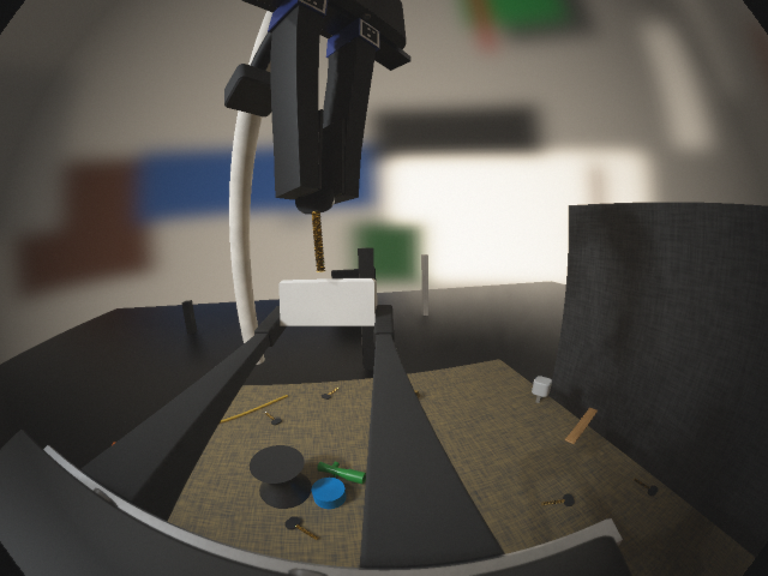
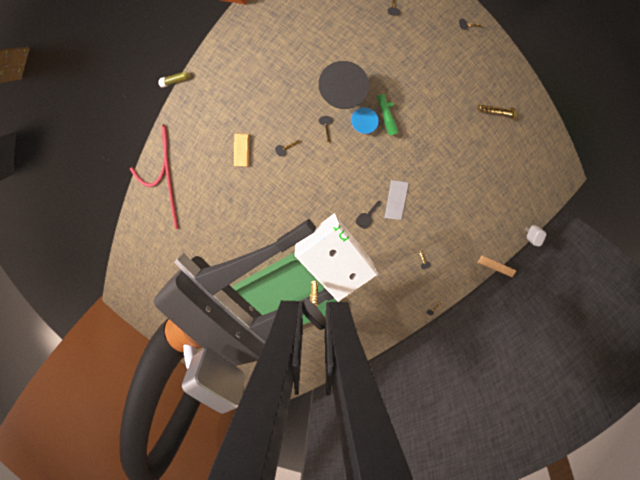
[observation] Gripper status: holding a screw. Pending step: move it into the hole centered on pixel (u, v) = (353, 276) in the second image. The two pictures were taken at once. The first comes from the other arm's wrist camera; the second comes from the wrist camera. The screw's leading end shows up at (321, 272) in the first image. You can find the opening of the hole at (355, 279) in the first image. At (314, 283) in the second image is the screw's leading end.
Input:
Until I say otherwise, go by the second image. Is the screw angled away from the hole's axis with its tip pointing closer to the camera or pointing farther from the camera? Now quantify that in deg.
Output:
5° farther
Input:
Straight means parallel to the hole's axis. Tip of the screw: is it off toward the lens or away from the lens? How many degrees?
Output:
Away from the lens, 5°
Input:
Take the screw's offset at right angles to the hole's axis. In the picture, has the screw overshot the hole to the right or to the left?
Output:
It has overshot to the left.
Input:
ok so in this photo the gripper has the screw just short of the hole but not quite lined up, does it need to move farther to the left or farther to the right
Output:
farther to the right
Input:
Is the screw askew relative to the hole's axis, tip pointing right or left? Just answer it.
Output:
right
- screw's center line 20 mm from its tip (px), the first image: (316, 224)
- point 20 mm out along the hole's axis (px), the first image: (355, 236)
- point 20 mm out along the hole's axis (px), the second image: (359, 296)
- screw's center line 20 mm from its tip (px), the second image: (314, 302)
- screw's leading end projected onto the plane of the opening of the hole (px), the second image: (314, 281)
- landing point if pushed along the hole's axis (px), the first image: (321, 279)
